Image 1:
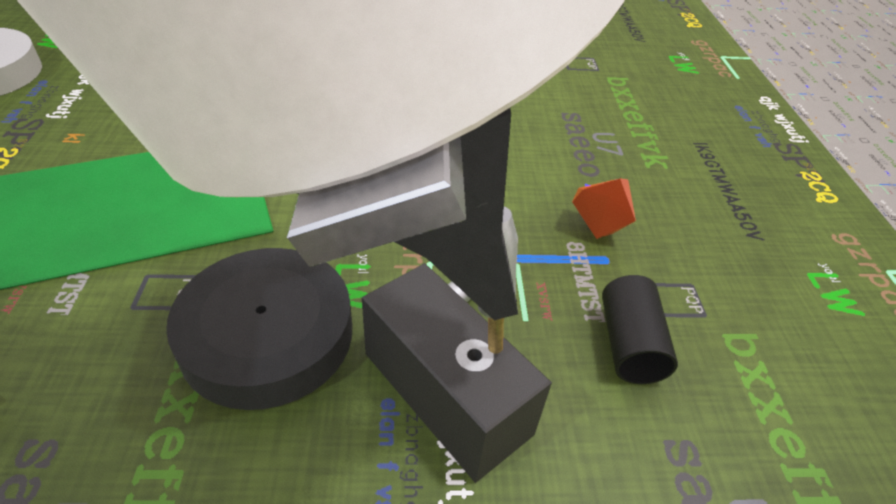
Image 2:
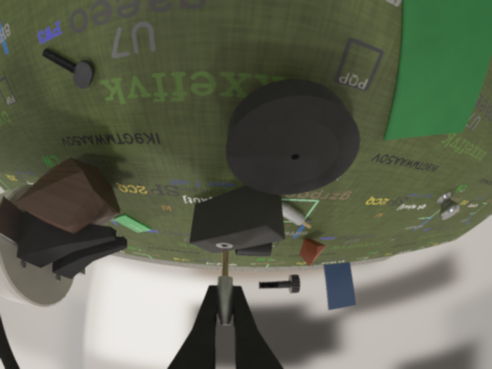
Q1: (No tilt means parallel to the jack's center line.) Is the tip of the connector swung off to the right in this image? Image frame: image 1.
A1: Yes.
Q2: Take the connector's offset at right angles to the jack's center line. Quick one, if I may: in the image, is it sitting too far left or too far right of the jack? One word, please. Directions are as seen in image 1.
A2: right
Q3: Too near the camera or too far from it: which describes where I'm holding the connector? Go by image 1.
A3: Too far from it.
